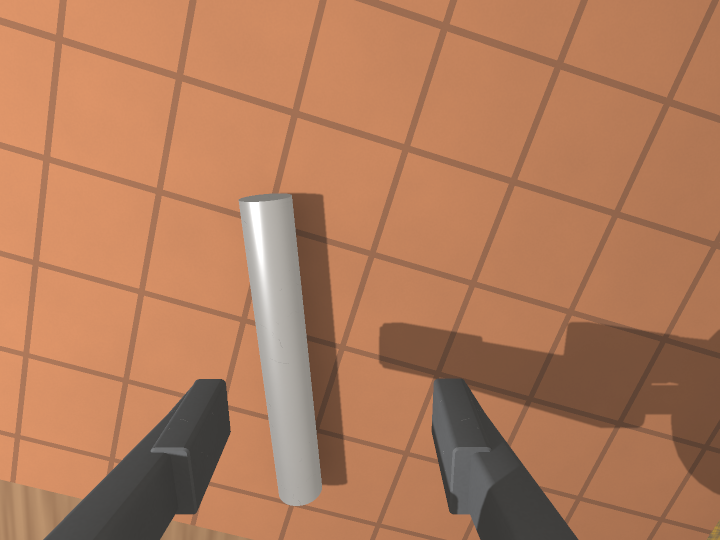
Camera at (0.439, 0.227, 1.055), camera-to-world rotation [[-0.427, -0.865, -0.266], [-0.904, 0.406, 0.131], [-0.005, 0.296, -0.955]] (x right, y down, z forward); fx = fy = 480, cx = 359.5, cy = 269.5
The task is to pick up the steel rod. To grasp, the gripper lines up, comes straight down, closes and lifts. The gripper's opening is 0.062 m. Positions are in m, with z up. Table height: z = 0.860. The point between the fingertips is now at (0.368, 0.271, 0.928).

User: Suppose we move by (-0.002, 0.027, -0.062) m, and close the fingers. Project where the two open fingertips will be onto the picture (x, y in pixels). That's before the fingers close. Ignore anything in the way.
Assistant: (214, 352) and (356, 352)

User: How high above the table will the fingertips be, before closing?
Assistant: 0.006 m

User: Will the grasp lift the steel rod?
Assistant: Yes.
